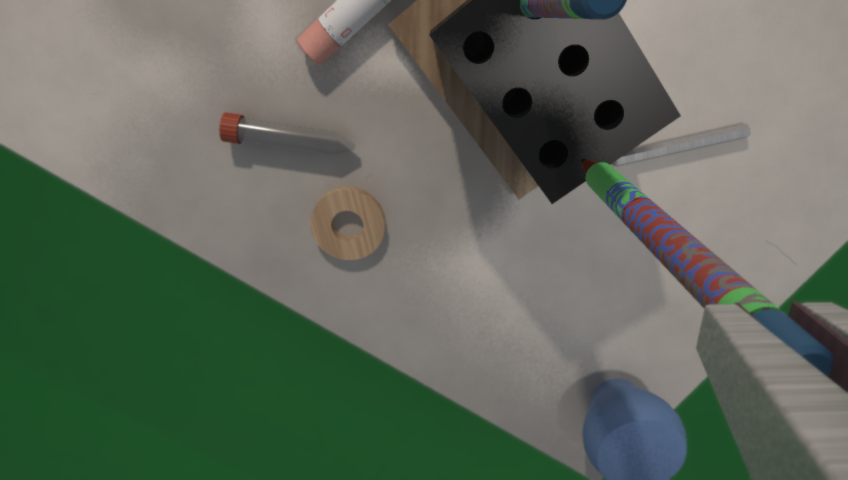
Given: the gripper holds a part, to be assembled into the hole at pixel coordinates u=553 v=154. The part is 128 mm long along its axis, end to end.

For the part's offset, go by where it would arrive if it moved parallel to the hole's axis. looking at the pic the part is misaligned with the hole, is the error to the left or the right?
to the right
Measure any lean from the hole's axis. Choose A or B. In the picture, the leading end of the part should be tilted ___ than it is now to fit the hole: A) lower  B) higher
A
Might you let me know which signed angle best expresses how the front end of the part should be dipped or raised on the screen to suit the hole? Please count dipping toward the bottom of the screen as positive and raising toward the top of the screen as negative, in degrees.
+2°
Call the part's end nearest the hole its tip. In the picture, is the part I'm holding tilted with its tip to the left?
Yes
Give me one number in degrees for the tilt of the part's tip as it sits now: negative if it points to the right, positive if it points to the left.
+2°
